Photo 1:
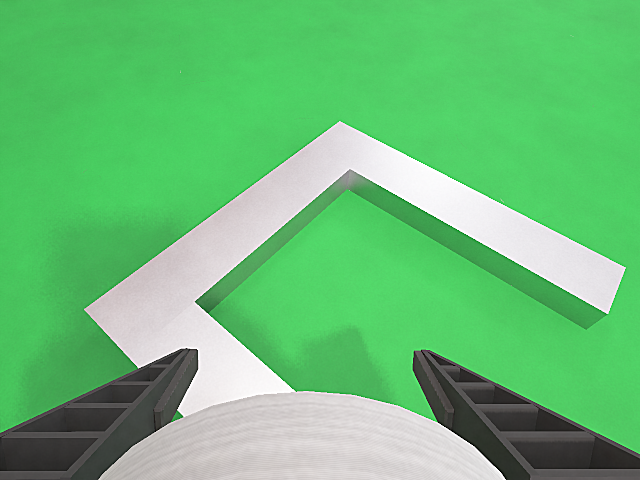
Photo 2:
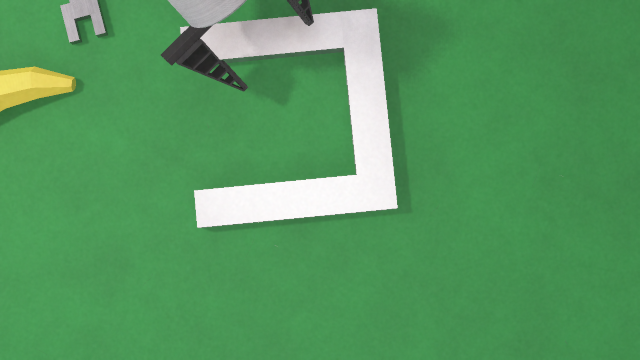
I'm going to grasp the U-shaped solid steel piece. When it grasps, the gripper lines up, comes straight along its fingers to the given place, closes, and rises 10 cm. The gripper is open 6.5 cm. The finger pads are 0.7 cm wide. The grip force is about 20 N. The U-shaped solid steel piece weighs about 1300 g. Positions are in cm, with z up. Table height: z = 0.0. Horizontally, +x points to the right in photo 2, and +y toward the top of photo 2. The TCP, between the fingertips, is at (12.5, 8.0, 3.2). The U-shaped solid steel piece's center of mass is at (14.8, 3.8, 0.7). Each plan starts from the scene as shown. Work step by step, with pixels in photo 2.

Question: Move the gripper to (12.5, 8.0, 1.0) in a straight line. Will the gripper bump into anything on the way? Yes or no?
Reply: Path of the gripper's tip: (277, 55) to (278, 62)
Height above the table: 3.2 cm to 1.0 cm
After 1.6 cm, a finger hits the U-shaped solid steel piece at (308, 28).
Answer: Yes

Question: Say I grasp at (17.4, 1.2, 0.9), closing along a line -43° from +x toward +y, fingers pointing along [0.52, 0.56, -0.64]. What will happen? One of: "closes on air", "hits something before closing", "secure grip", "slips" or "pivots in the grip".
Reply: Open fingertips: (310, 120) and (371, 176)
Their height above the table: 0.9 cm
Way in: a finger hits the U-shaped solid steel piece at (364, 188).
Answer: hits something before closing
